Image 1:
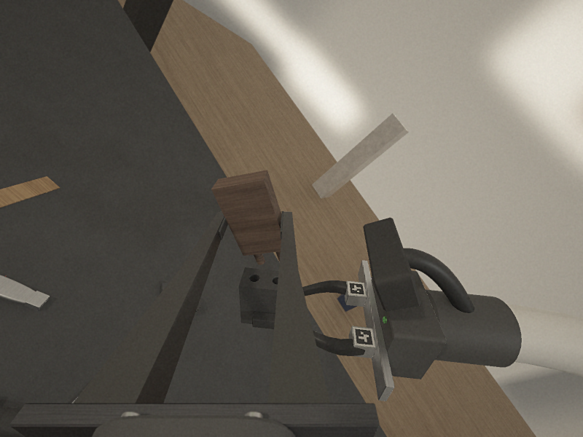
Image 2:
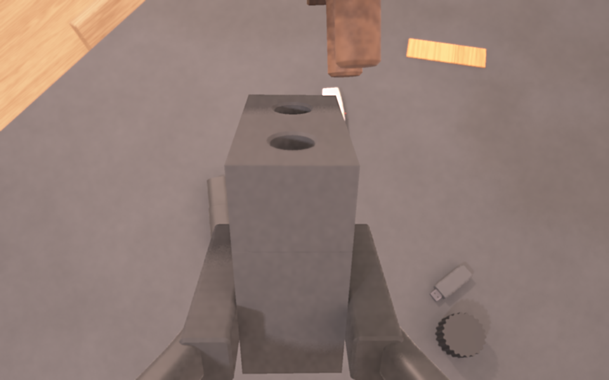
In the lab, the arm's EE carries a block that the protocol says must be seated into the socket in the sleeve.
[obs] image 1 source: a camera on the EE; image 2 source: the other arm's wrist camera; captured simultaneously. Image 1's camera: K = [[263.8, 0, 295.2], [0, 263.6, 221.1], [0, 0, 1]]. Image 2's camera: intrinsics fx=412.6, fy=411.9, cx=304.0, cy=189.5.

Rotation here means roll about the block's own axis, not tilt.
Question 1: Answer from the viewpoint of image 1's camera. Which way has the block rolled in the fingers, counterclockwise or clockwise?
Clockwise
